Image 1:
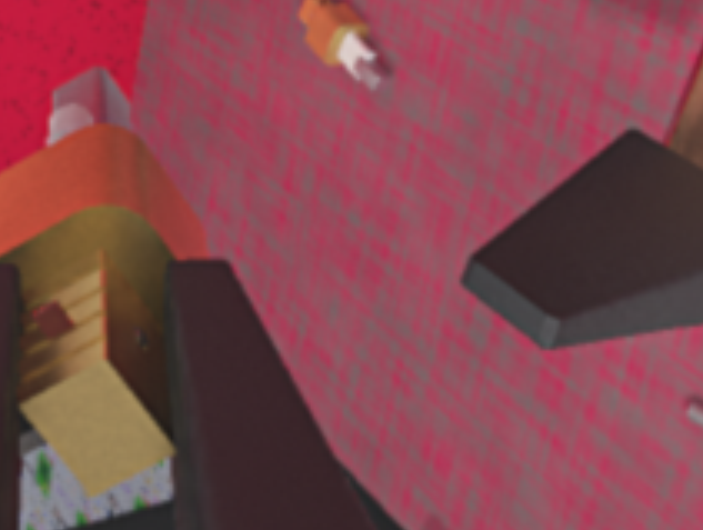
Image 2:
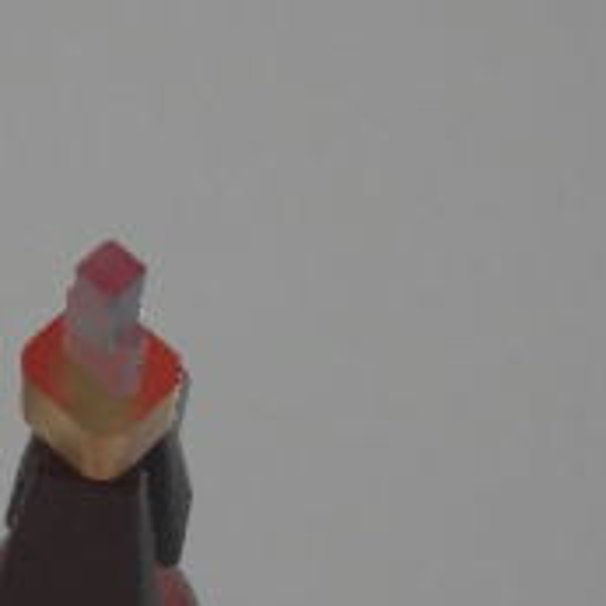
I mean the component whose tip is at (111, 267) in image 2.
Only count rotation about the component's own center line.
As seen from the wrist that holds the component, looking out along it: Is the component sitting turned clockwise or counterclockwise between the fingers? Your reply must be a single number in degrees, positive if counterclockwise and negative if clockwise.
32
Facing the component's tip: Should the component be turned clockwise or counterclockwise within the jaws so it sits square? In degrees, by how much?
32° counterclockwise
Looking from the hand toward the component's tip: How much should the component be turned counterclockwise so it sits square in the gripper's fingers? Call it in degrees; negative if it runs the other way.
-32
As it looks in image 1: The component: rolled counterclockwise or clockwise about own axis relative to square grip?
Counterclockwise
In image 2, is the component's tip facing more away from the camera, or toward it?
Toward
